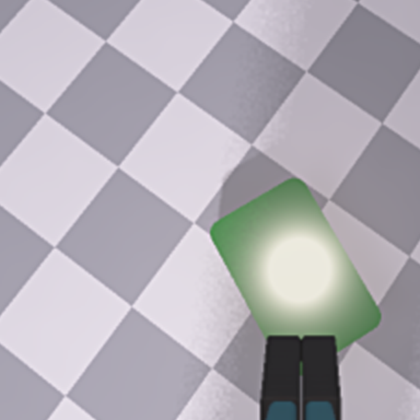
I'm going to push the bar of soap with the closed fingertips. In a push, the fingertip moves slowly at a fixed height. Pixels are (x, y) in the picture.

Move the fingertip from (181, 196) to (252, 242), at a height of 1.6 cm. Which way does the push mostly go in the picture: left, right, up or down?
right

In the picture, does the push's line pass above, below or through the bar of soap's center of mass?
Through it

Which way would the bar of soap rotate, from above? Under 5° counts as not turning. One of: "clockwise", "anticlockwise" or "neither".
neither
